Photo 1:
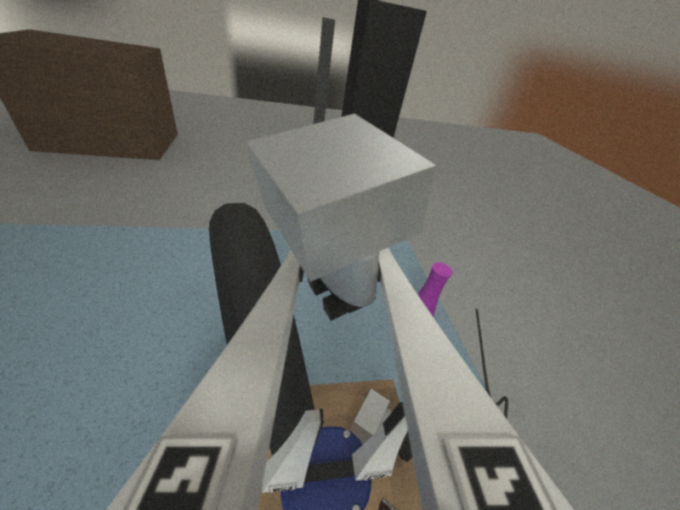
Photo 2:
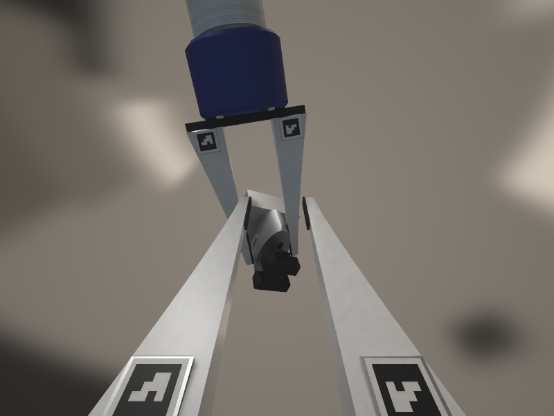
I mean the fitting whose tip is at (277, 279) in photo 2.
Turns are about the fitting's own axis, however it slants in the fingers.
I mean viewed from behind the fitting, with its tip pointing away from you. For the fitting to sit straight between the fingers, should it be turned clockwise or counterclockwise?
Clockwise

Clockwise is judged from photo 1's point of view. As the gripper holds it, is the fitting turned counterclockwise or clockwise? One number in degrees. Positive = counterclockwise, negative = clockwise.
28

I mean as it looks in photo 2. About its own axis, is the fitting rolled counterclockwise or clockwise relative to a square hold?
Clockwise

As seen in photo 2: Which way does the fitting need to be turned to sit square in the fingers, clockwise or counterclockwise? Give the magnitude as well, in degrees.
Counterclockwise, 28°
